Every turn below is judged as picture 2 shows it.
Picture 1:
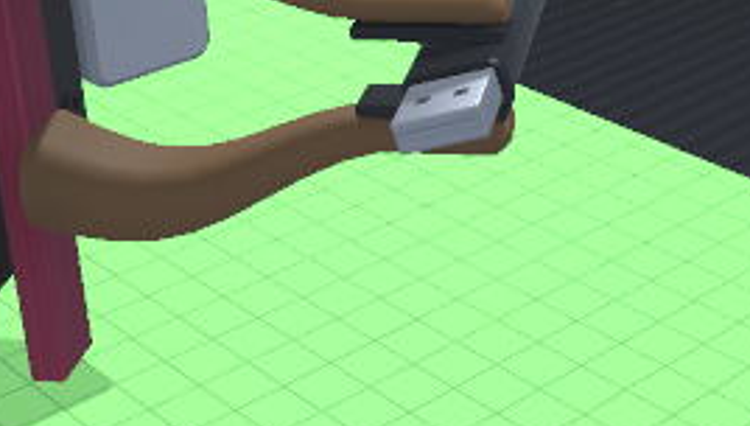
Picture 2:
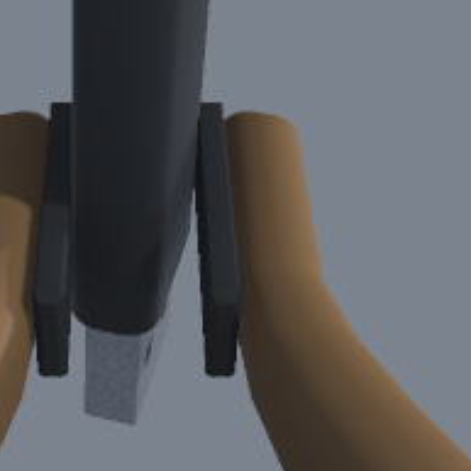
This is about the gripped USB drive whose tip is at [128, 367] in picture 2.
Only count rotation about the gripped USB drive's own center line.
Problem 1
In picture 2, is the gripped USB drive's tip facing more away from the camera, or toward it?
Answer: away
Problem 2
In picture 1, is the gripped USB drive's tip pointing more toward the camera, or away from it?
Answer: toward
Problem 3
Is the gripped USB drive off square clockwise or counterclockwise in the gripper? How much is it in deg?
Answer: clockwise, 15 degrees
